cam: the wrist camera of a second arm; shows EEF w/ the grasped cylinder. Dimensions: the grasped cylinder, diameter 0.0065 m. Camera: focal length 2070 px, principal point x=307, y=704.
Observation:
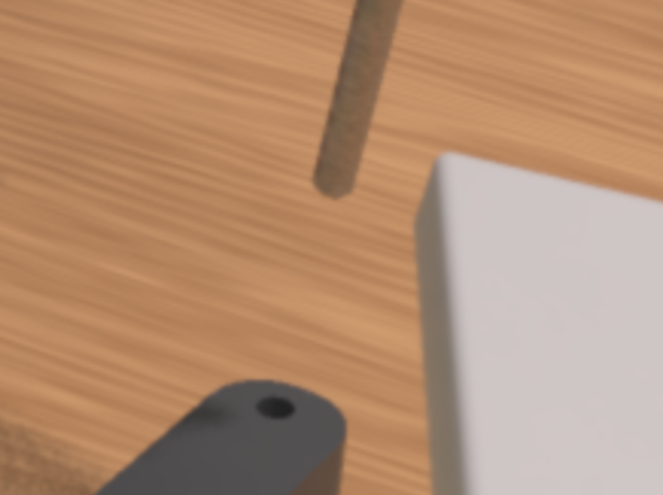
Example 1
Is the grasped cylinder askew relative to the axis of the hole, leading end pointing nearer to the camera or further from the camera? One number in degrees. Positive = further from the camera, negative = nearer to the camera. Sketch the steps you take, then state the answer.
If it were straight, the grasped cylinder would be seen about 63° from end-on
It's seen about 57° from end-on
Its upper end leans 63 - 57 = 6° nearer to the camera, so its leading end points further from the camera
Answer: 6
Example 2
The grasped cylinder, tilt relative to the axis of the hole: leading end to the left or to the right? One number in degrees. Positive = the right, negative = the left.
-7
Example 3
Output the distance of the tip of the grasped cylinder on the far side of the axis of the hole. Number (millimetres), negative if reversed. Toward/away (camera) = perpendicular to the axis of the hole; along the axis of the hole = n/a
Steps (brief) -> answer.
Leading end at x=331, y=189, hole at x=275, y=407
Gap along the axis ≈ 42.6 mm
Pushed straight in, it lands at x=307, y=426
Its miss has a component of 15.6 px nearer to the camera
Scale that way ≈ 3.36 px/mm
Offset = 15.6 / 3.36 = 4.6 mm
Answer: -4.6
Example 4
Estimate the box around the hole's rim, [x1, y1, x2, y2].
[255, 396, 295, 419]
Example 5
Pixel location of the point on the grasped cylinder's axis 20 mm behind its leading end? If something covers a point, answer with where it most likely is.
x=361, y=72
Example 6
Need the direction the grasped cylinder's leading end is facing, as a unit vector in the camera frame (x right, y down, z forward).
[-0.21, 0.66, 0.72]
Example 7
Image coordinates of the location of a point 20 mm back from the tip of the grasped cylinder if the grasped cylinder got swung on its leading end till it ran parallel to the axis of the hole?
x=344, y=62
